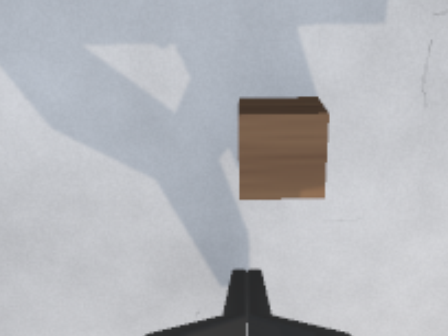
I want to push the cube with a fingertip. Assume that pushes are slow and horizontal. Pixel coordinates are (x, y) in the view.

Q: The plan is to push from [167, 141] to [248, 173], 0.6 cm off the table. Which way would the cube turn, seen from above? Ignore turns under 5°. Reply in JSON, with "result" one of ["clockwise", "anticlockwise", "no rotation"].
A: {"result": "anticlockwise"}
